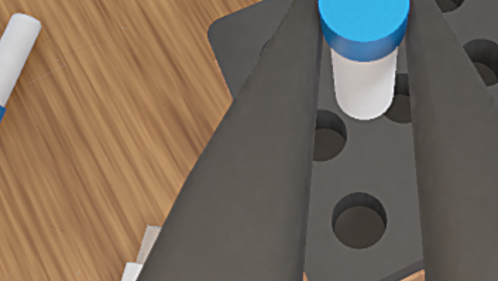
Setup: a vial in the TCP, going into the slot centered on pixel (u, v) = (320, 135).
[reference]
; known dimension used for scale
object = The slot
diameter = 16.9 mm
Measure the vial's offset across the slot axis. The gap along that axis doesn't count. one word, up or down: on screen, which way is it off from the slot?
down
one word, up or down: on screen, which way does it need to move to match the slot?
up
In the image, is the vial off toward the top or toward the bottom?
Bottom
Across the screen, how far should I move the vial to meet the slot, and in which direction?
13.8 mm to the left
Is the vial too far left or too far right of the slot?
right
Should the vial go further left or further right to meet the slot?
left
